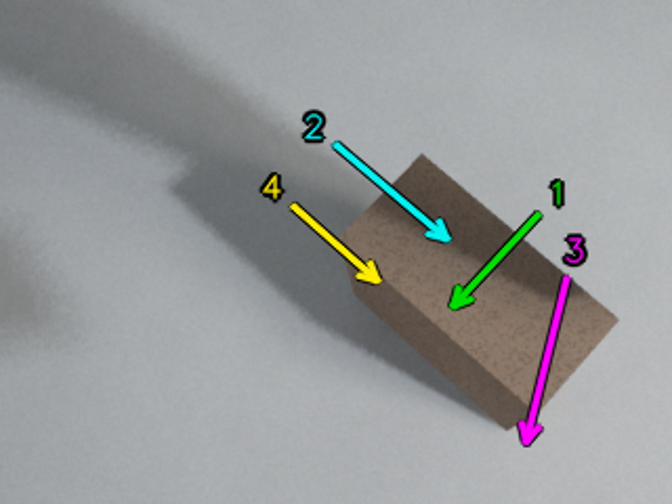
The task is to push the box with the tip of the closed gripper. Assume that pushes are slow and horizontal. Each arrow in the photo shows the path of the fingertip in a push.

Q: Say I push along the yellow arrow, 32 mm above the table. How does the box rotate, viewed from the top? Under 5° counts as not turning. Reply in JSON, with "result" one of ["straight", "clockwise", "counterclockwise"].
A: {"result": "counterclockwise"}
